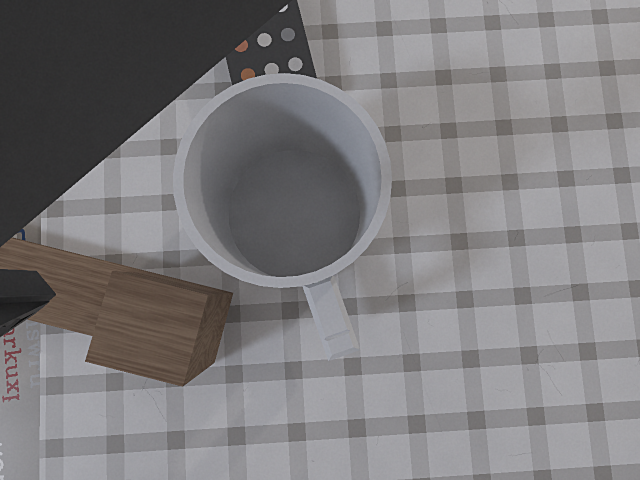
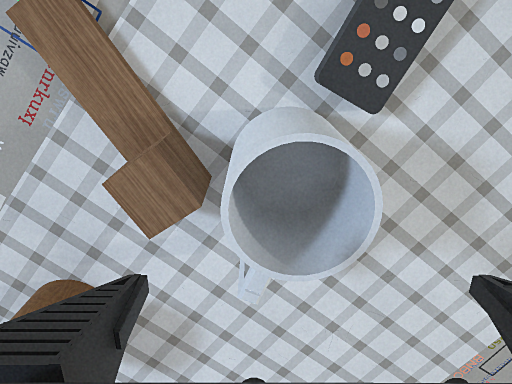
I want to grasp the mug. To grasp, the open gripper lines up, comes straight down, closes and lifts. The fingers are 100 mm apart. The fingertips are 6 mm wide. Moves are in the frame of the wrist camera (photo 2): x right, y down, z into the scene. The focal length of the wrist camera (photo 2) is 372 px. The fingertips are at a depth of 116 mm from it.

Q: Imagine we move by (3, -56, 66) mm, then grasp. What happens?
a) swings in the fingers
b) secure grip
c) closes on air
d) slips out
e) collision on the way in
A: d

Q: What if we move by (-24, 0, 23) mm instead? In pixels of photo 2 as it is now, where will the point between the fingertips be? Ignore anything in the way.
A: (236, 268)

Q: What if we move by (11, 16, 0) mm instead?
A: (345, 333)

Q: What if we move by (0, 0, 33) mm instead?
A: (297, 263)

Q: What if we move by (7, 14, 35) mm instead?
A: (314, 297)
